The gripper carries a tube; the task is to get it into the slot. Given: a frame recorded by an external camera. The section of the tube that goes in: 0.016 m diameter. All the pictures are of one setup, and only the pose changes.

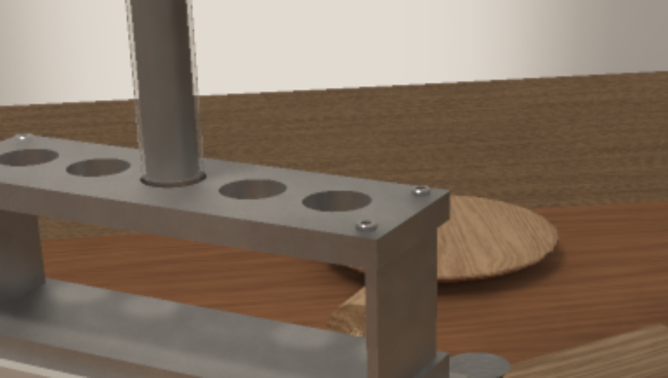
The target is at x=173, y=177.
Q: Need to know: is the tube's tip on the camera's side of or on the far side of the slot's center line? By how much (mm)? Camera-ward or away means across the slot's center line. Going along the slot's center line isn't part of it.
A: 0.0 mm
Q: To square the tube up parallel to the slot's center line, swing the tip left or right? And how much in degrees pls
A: 0 deg
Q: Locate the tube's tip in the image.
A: x=173, y=177
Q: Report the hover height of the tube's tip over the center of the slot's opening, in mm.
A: 0.1 mm

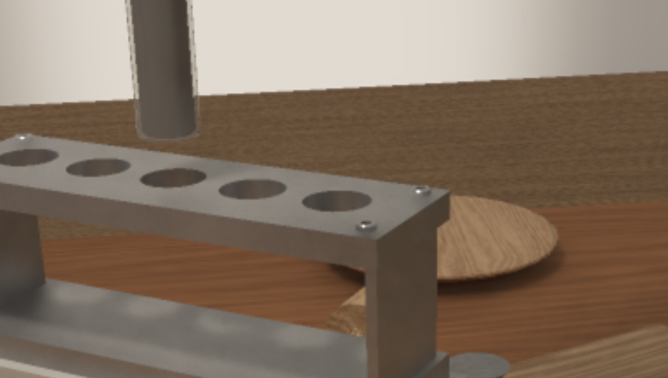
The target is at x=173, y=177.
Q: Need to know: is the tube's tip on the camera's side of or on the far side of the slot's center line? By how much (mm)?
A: Camera's side, 0.5 mm
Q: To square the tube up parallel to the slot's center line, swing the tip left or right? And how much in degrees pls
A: 0 deg
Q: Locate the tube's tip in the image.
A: x=169, y=135
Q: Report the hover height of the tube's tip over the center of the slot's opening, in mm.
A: 11.1 mm

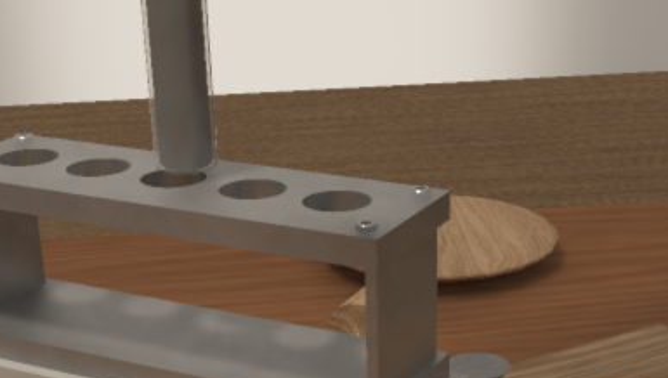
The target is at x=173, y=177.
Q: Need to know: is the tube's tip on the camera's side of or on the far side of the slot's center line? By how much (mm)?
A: Far side, 1.3 mm
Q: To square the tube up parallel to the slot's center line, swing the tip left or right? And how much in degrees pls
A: 0 deg
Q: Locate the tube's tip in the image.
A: x=186, y=166
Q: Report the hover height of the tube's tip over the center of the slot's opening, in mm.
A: 2.4 mm

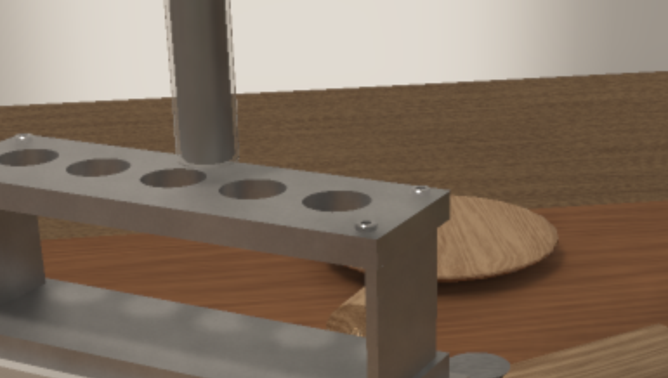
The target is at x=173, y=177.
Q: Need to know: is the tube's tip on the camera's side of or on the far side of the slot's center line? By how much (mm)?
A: Camera's side, 2.0 mm
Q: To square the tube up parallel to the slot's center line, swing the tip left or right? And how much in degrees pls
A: 0 deg
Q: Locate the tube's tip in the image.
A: x=208, y=161
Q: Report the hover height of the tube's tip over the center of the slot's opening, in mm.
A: 4.4 mm

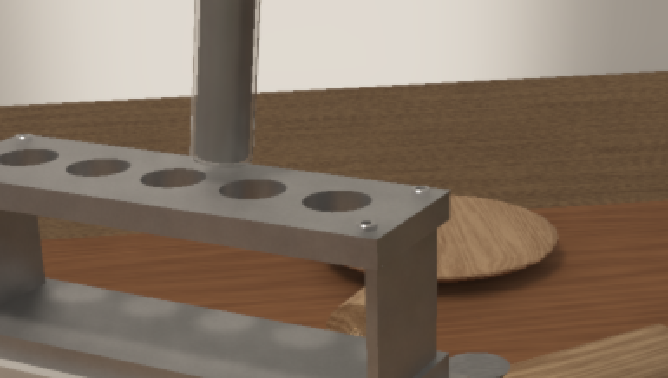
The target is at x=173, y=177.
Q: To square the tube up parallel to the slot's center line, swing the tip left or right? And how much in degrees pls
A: Right, 6 deg
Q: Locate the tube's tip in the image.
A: x=221, y=160
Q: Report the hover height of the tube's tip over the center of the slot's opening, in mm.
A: 4.2 mm

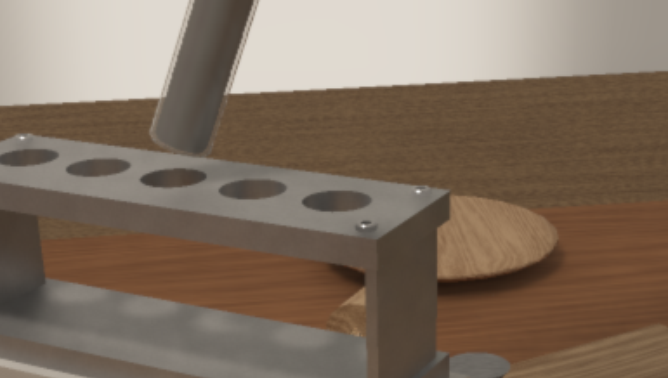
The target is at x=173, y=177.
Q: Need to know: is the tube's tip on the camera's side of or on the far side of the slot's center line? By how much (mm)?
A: Camera's side, 0.6 mm
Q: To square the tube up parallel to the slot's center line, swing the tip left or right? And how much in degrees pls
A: Right, 21 deg
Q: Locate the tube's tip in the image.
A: x=179, y=145
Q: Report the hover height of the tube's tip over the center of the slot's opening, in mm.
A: 8.4 mm

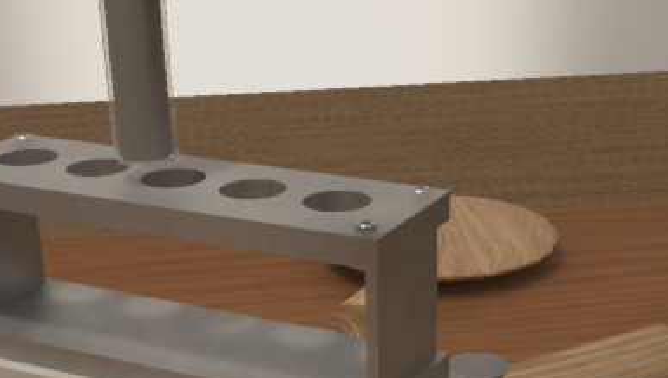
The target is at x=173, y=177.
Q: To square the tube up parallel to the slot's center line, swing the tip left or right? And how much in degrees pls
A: 0 deg
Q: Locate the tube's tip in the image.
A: x=146, y=158
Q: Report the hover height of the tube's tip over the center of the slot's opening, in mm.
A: 5.2 mm
